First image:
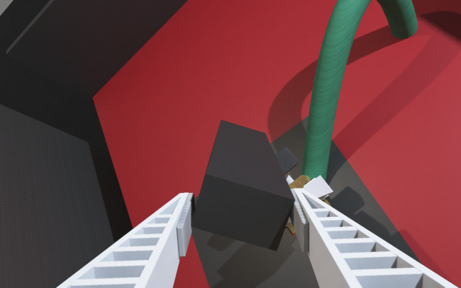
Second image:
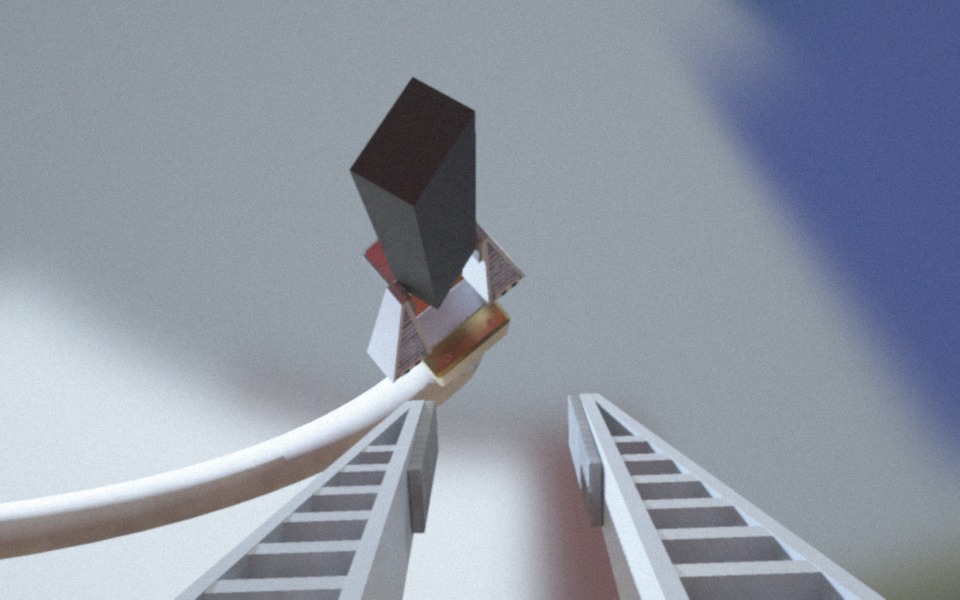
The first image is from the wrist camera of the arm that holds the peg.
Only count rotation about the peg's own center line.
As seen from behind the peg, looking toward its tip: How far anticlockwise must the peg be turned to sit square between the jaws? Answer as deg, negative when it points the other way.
+20

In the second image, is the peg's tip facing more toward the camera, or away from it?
toward

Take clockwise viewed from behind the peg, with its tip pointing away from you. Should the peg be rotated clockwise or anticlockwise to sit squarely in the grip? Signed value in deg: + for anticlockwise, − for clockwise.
+20

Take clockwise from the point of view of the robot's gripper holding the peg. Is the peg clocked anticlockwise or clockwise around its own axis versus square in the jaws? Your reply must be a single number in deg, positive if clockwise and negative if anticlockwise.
+20

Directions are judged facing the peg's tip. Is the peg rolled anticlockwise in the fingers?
yes
